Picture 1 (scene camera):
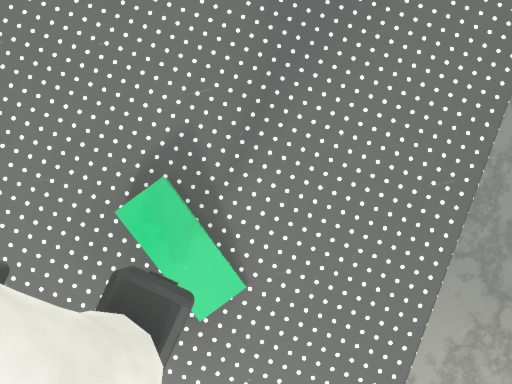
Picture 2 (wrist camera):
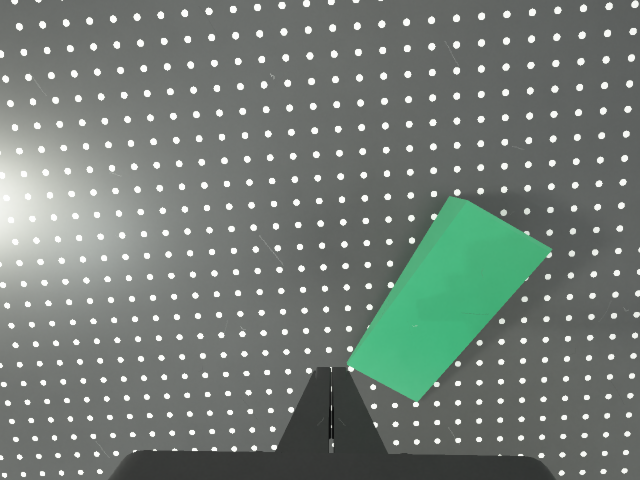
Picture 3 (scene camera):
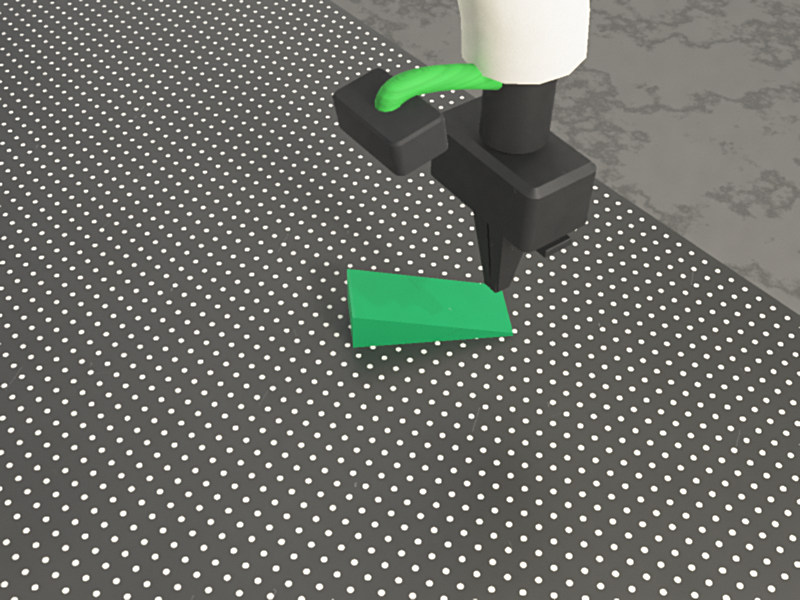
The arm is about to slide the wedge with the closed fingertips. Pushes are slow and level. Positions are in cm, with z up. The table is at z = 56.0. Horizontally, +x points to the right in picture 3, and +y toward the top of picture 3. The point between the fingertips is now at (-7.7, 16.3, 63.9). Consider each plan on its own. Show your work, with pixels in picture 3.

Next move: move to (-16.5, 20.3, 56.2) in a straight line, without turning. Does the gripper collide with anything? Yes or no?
Path of the gripper's tip: (496, 284) to (366, 319)
Height above the table: 7.9 cm to 0.2 cm
After 8.8 cm, a finger hits the wedge at (390, 308).
Answer: Yes

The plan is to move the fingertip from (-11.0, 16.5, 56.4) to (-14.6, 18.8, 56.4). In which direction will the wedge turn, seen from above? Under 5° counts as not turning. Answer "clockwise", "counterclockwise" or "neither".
Center of mass: (407, 308)
Path: (441, 356) to (391, 332)
Looking along the push, its line passes 2.2 cm left of the center of mass.
Pushing on the left turns it clockwise.
Answer: clockwise
